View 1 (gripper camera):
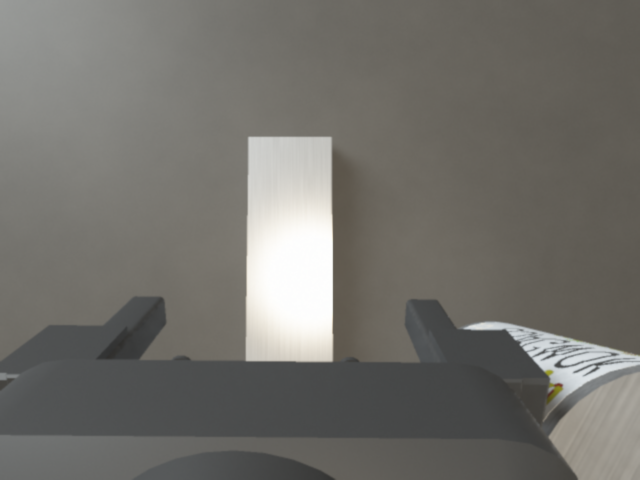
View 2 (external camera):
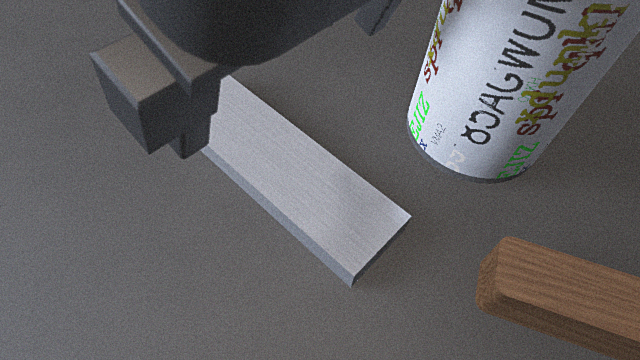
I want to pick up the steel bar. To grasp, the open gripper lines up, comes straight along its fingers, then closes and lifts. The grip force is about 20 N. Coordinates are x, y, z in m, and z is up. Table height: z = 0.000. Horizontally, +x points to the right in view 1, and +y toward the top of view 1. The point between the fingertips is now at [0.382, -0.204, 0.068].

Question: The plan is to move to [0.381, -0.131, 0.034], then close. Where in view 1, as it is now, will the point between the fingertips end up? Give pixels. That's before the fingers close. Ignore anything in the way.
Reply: [291, 134]

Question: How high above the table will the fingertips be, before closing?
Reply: 0.034 m

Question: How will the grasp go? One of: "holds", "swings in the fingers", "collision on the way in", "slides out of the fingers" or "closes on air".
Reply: closes on air

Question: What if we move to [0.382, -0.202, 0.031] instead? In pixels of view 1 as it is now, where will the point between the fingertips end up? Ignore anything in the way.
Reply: [292, 300]

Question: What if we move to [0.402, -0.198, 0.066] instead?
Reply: [345, 294]

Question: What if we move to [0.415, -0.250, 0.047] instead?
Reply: [377, 429]

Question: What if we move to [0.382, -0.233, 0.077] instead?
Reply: [283, 407]

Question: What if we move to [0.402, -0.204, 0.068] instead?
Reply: [346, 310]

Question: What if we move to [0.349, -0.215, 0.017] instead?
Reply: [220, 326]

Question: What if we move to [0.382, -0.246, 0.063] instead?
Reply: [286, 433]

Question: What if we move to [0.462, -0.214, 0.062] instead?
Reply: [515, 338]
